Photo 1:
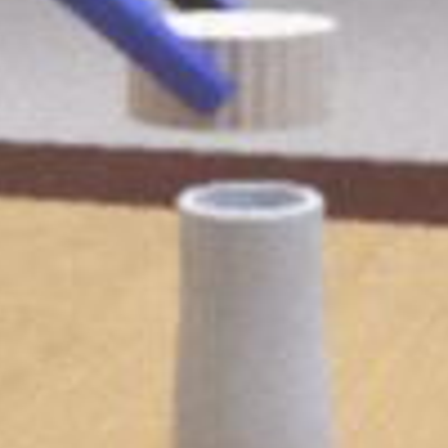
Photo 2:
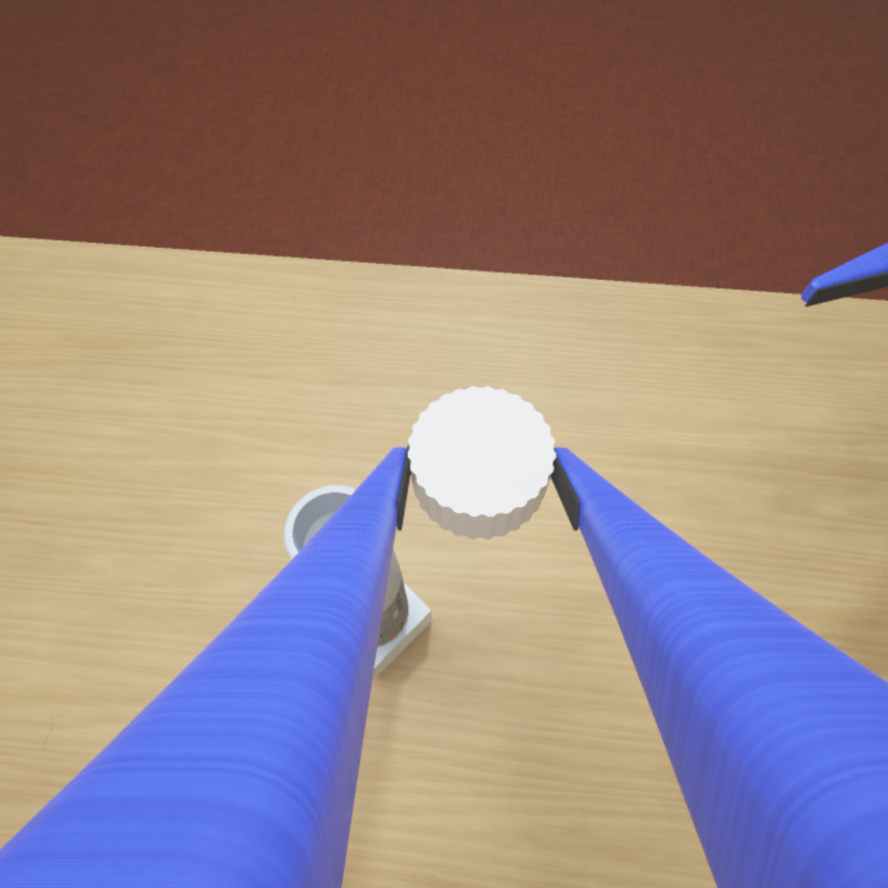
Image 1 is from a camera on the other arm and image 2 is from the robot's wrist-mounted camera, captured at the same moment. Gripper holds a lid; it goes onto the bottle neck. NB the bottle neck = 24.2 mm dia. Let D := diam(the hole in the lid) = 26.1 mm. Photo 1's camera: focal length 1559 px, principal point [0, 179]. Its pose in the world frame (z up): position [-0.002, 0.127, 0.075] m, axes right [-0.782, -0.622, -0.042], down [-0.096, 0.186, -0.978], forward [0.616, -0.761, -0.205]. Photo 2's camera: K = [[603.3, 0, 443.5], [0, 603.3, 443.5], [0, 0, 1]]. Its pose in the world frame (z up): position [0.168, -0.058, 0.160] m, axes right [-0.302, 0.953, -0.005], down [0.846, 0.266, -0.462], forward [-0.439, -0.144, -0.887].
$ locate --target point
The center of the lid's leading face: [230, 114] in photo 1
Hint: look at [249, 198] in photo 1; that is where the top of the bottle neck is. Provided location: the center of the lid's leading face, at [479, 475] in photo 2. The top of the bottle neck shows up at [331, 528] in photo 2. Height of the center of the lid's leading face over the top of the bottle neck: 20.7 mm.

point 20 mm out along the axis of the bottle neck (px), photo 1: [248, 81]
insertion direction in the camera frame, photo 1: [0.04, 0.98, 0.20]
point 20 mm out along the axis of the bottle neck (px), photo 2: [316, 498]
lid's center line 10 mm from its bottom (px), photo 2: [480, 455]
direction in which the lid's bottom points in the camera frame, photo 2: [0.02, 0.48, 0.88]
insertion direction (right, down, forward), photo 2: [0.00, 0.46, 0.89]
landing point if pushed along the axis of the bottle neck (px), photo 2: [475, 509]
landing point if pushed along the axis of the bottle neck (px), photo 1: [231, 252]

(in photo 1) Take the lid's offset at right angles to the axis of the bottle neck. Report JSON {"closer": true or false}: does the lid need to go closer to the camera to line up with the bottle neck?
{"closer": false}

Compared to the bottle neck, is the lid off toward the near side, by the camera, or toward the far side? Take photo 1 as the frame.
Toward the near side, 36.4 mm.
